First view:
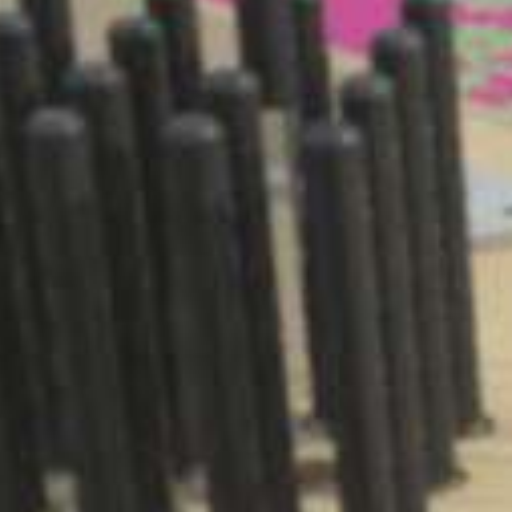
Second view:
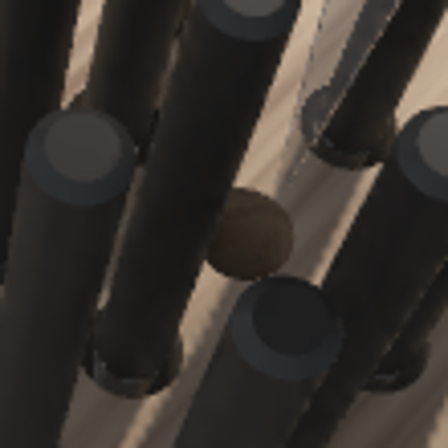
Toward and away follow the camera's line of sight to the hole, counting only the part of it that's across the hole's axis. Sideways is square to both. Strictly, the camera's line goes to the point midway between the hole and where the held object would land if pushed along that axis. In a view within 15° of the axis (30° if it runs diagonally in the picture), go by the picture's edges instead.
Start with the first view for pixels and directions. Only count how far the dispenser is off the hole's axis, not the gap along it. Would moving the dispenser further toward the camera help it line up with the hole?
No
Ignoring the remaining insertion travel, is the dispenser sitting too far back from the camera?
No.
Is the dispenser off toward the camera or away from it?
toward
